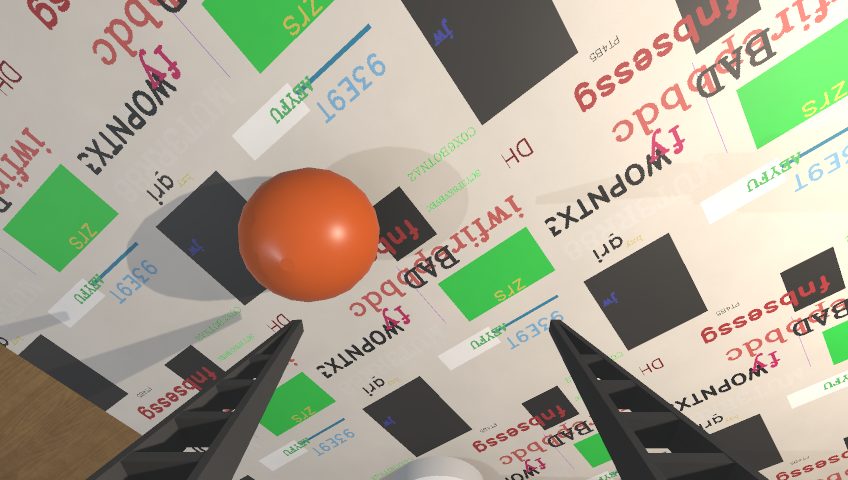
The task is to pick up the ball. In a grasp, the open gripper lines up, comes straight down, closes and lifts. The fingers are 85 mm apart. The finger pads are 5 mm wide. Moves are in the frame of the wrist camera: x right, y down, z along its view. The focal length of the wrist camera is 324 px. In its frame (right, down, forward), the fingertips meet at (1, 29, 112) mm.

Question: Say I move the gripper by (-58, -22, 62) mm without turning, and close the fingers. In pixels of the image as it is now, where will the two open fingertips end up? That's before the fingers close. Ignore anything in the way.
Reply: (238, 253) and (396, 253)

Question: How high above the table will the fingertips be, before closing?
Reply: 40 mm

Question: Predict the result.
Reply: It's held firmly, and lifts cleanly.

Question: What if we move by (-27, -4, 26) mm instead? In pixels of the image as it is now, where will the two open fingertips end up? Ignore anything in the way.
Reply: (262, 300) and (462, 300)

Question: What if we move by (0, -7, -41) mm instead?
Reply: (231, 343) and (623, 343)

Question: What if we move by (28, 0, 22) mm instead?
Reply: (389, 311) and (597, 311)

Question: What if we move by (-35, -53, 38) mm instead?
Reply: (257, 189) and (440, 188)

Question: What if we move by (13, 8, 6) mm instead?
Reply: (344, 341) and (579, 341)

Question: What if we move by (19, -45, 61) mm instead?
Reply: (381, 210) and (541, 209)

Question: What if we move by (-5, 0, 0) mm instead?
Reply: (287, 325) and (534, 325)

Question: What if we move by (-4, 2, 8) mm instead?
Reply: (300, 324) and (530, 324)
